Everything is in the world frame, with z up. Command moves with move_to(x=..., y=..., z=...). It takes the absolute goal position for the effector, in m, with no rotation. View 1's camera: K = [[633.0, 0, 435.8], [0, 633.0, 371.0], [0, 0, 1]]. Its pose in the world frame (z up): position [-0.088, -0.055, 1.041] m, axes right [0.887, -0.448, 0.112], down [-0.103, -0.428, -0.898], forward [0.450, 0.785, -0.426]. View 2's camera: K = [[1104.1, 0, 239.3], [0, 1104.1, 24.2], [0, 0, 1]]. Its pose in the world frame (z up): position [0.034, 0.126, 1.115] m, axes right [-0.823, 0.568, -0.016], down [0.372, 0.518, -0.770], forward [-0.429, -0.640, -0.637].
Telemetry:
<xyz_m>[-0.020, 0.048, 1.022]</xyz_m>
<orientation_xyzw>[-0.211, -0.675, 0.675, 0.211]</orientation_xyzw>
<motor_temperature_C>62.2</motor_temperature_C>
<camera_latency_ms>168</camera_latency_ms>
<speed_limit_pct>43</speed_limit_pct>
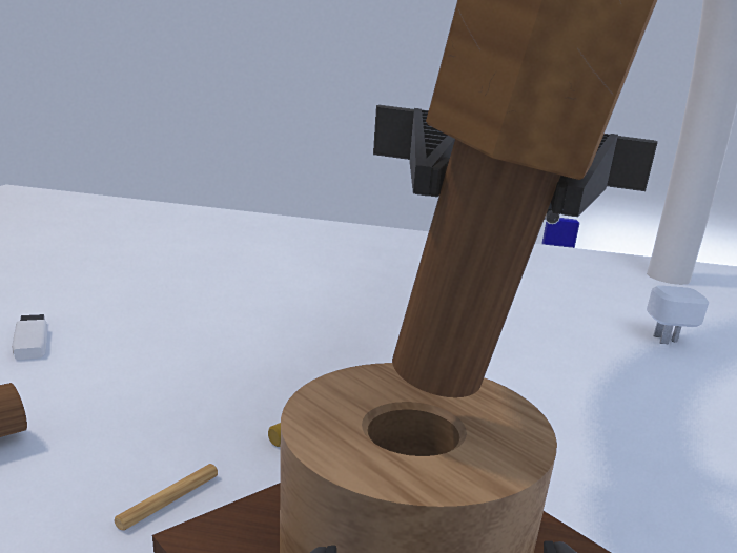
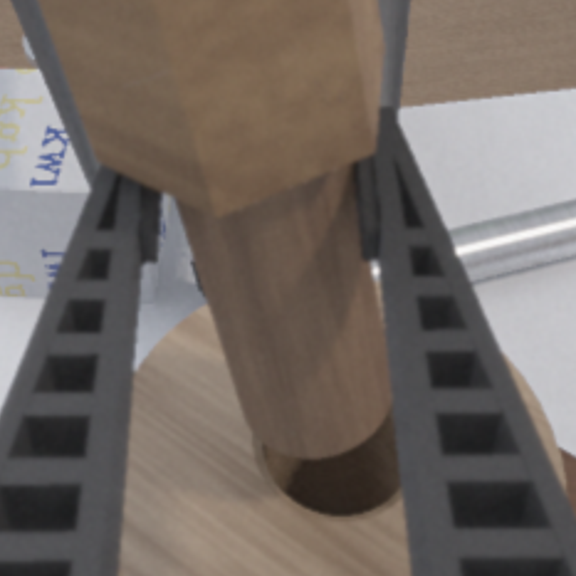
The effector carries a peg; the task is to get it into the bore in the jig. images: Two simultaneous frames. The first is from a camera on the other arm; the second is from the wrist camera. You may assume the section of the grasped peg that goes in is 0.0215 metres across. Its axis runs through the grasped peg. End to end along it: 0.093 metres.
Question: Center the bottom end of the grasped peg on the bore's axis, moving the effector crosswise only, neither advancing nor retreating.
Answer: move_to(x=-0.024, y=0.049, z=1.022)
